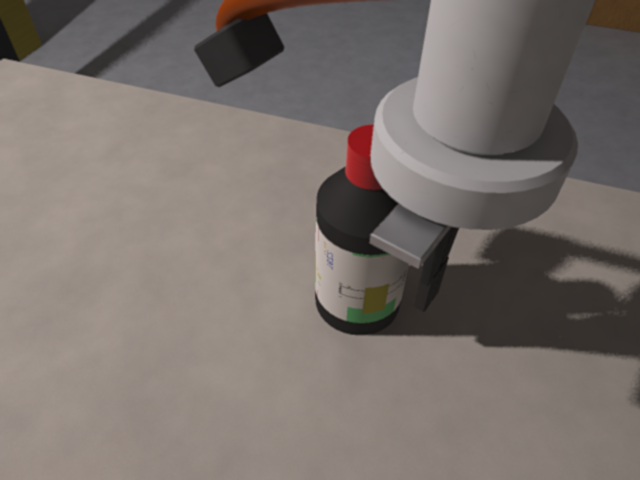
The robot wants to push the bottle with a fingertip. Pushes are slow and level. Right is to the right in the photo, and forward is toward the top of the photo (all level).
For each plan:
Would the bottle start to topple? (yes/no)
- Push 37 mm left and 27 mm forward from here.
no
